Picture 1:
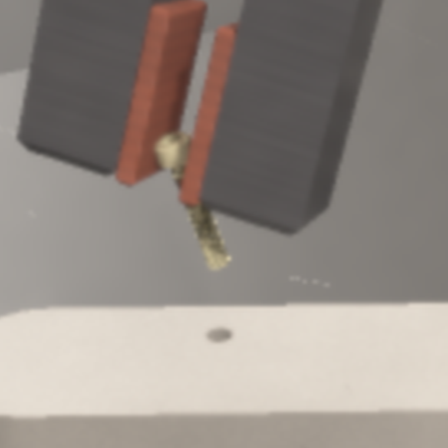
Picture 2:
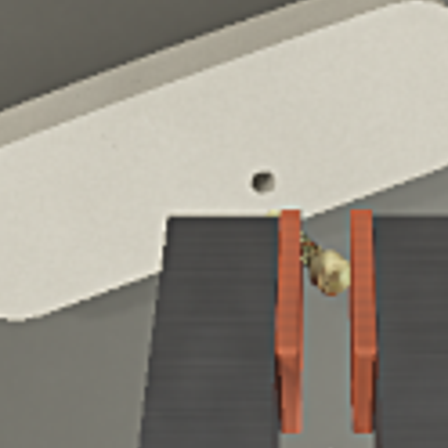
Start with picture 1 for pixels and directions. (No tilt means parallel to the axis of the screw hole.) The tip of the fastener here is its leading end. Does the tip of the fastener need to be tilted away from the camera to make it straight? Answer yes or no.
yes

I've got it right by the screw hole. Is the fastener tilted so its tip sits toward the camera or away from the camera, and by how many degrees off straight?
Tip toward the camera, 4.6°

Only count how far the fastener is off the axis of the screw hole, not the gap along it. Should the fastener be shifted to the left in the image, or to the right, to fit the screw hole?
It should be shifted to the left.

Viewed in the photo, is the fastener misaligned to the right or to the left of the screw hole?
Right

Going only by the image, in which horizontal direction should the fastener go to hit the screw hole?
Leftward

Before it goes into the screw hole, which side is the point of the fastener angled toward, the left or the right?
It's angled toward the right.

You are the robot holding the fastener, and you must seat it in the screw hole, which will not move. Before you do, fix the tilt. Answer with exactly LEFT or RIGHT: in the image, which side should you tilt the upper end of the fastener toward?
RIGHT

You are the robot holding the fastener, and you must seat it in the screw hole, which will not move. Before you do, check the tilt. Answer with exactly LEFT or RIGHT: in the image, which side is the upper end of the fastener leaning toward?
LEFT
